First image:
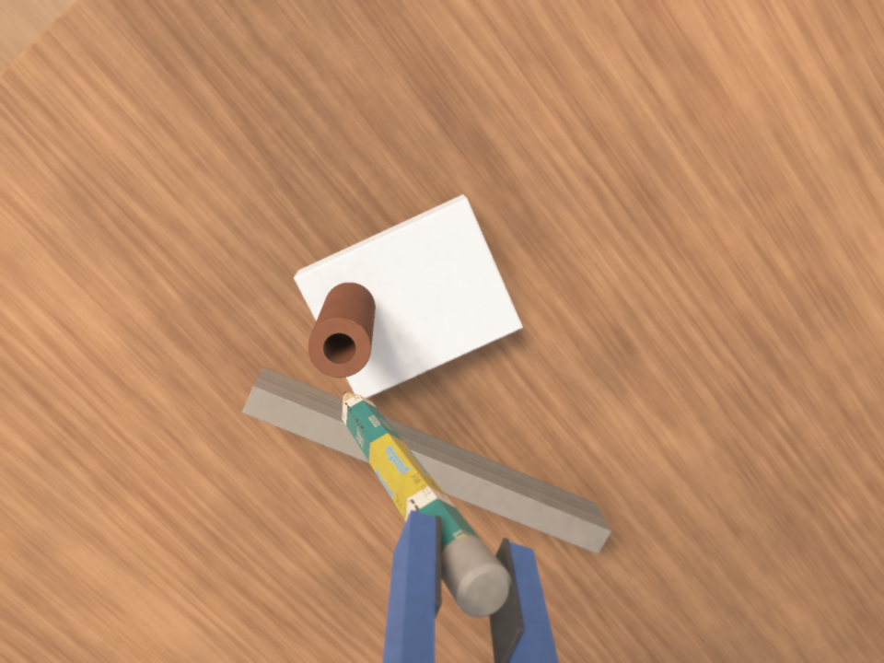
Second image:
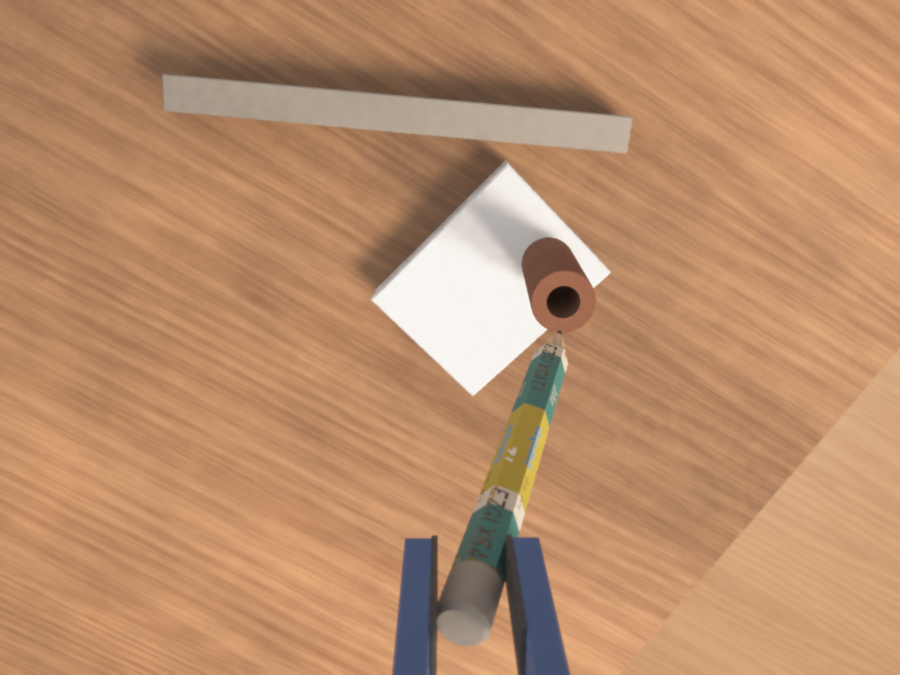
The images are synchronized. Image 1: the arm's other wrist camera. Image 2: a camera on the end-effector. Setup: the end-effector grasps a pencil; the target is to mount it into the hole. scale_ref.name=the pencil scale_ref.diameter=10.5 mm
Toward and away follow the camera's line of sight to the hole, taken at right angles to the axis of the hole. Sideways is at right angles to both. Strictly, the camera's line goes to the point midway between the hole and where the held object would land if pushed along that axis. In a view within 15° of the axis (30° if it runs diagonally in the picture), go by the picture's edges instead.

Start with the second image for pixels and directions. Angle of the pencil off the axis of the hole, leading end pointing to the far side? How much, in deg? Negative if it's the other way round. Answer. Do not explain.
-2.7

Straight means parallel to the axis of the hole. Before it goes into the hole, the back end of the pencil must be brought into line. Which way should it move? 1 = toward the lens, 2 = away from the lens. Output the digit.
1

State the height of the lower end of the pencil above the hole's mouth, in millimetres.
39.9 mm

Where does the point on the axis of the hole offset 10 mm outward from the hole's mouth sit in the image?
(566,309)

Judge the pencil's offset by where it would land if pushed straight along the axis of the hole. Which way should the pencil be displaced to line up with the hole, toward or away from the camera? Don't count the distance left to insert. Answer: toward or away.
away

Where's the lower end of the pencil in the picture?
(559,331)

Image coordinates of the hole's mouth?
(563,302)

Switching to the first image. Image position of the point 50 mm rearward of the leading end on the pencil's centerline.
(383,448)

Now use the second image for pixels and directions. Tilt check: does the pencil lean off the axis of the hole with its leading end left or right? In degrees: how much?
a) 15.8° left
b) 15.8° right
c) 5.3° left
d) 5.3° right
b

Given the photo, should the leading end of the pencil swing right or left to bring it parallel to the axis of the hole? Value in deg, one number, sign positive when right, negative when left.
-15.8

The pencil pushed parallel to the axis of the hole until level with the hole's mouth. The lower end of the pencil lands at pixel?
(548,298)

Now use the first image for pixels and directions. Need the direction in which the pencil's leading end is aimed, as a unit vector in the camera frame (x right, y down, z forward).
[-0.34, -0.21, 0.92]

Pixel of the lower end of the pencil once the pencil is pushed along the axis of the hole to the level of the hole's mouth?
(351,356)

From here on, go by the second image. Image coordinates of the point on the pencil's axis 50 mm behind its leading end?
(531,414)

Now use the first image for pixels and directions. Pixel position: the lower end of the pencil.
(345,393)

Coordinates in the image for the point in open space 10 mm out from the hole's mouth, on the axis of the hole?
(337,356)

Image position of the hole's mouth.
(339,348)

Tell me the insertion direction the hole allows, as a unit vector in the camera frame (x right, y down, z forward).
[-0.07, -0.27, 0.96]
